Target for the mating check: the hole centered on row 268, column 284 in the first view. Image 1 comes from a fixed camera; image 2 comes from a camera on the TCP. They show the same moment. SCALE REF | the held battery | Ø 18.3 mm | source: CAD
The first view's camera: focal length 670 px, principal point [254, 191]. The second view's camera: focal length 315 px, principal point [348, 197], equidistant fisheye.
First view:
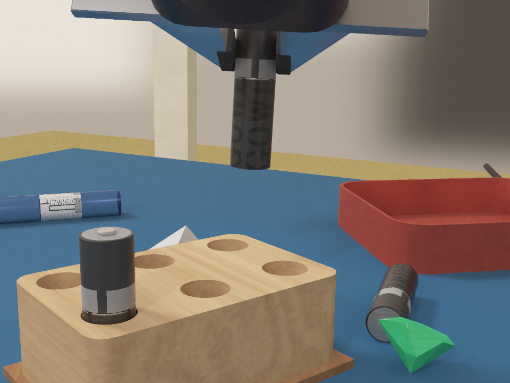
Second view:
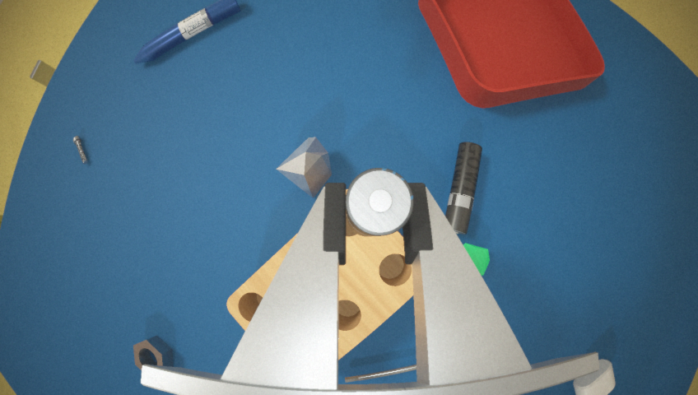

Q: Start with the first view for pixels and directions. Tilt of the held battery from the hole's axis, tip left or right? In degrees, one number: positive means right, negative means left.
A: -2
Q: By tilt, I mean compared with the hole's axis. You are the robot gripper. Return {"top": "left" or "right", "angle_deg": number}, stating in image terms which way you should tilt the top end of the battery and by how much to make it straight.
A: {"top": "left", "angle_deg": 2}
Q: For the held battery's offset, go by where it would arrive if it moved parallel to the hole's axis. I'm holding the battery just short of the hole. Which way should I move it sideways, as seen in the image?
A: Right.
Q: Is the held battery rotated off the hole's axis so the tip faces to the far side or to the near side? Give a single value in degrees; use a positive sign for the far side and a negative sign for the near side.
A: 0
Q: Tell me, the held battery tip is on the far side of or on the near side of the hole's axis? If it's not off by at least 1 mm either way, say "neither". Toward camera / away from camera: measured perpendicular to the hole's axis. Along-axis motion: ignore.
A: Far side
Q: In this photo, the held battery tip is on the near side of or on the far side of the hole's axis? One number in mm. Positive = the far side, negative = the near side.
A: 29.7
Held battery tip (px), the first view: [250, 166]
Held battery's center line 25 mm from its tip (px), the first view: [253, 111]
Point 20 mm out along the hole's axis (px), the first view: [286, 222]
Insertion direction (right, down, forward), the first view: [-0.02, 0.98, 0.22]
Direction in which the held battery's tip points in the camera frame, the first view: [-0.06, 0.97, 0.22]
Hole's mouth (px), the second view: [395, 270]
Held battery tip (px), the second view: [366, 217]
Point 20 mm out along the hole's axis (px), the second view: [399, 273]
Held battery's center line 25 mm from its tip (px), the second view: [370, 212]
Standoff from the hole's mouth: 37.7 mm
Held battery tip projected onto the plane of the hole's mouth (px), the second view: [365, 221]
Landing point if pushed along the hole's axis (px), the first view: [248, 246]
